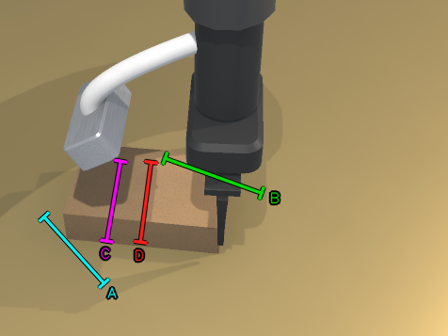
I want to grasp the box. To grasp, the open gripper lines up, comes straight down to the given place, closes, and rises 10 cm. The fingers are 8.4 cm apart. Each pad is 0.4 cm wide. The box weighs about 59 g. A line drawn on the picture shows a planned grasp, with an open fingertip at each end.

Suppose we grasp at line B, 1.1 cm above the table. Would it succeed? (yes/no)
no
